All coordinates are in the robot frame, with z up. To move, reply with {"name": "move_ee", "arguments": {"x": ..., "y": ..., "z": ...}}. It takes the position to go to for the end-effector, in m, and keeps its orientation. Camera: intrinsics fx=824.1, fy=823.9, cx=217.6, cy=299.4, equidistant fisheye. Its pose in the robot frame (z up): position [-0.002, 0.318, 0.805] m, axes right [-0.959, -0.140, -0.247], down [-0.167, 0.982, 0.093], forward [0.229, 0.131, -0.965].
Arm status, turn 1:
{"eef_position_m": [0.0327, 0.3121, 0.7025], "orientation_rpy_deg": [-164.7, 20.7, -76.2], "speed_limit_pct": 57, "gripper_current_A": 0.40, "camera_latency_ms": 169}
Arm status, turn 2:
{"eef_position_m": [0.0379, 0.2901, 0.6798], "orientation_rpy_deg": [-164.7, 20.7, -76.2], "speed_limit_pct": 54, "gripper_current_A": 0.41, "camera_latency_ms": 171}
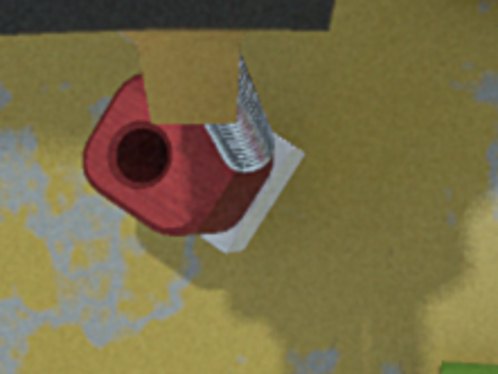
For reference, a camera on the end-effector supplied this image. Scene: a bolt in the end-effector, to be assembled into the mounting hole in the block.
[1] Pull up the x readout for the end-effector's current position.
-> 0.0379 m
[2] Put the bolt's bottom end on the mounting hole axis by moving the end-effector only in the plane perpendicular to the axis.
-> {"name": "move_ee", "arguments": {"x": 0.0637, "y": 0.2945, "z": 0.6798}}
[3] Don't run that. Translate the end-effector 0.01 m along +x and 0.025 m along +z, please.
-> {"name": "move_ee", "arguments": {"x": 0.0479, "y": 0.2901, "z": 0.7048}}
